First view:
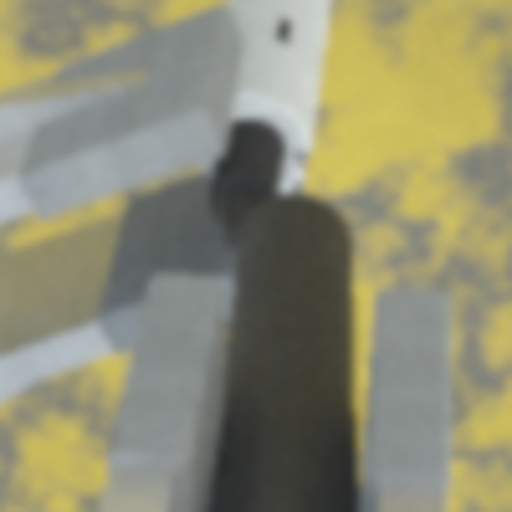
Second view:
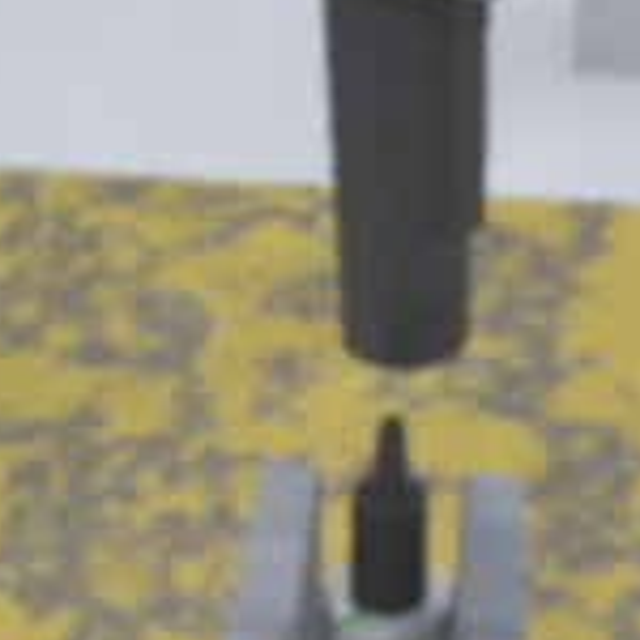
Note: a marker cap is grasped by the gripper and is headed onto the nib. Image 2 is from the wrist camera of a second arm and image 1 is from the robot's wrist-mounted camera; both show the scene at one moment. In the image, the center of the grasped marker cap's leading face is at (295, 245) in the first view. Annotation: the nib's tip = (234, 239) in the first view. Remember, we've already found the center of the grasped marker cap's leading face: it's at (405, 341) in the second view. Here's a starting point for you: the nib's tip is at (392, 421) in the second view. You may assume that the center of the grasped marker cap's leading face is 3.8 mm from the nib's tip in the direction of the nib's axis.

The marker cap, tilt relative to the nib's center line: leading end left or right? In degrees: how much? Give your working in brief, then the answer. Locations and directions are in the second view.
Leading end at (405, 341)
20 mm back along its center line: (399, 99)
If it were straight, that would be at (413, 106)
The difference has a component of 14.1 px left
At about 13.22 px/mm, that's 14.1 / 13.22 = 1.1 mm
Its back end leans asin(1.1 / 20) = 3° that way, so its leading end points right
Answer: Right, 3 degrees

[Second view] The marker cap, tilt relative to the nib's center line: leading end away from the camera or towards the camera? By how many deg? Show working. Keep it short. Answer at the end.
Leading end at (405, 341)
20 mm back along its center line: (399, 99)
If it were straight, that would be at (413, 106)
The difference has a component of 8.4 px away from the camera
At about 5.36 px/mm, that's 8.4 / 5.36 = 1.6 mm
Its back end leans asin(1.6 / 20) = 5° that way, so its leading end points towards the camera
Answer: Towards, 5 degrees

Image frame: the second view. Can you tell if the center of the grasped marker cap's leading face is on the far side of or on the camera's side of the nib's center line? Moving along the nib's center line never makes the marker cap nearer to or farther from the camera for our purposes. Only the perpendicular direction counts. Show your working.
The second view: leading end at (405, 341), nib at (392, 421)
The first view: leading end at (295, 245), nib at (234, 239)
Let g be the gap along the axis, d the offset away from the second view's camera, and s the offset to the right in the second view
s ≈ 0.9 mm
In the second view it looks 6.7 mm out along the axis: 0.83 g + 0.56 d = 6.7
In the first view it looks -0.6 mm out along the axis: 0.51 g - 0.5 d + 0.7 s = -0.6
Solving: g = 3.8 mm, d = 6.3 mm
Answer: Far side
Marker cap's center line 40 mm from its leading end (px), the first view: (285, 479)
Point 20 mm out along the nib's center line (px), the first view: (213, 354)
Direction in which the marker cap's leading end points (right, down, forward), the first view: [0.04, -0.58, 0.82]
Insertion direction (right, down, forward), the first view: [0.09, -0.64, 0.76]
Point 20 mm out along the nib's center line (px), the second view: (398, 193)
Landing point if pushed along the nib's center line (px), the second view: (404, 380)
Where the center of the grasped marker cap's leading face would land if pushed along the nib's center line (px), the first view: (298, 225)
